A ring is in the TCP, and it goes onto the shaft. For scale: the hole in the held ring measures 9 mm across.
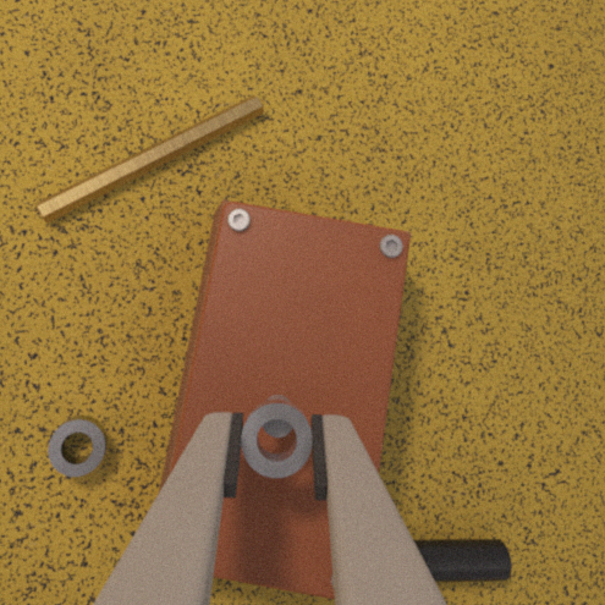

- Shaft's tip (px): (277, 420)
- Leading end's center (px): (276, 433)
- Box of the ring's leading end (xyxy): [243, 399, 310, 469]
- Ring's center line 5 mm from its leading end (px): (276, 437)
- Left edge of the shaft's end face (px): (261, 420)
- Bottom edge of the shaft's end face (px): (277, 437)
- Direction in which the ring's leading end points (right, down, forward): [-0.01, 0.20, 0.98]
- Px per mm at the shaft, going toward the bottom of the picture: 4.4

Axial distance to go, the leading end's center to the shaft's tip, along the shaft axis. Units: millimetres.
Can't tell exactly from nearly end-on: about 0 to 12 mm. A side view would settle it.
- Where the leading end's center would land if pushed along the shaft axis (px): (276, 433)

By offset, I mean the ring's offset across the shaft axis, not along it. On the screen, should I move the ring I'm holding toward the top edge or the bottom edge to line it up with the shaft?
top

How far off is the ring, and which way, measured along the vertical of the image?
3 mm toward the bottom

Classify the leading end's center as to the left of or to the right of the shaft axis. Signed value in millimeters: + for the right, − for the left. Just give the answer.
0
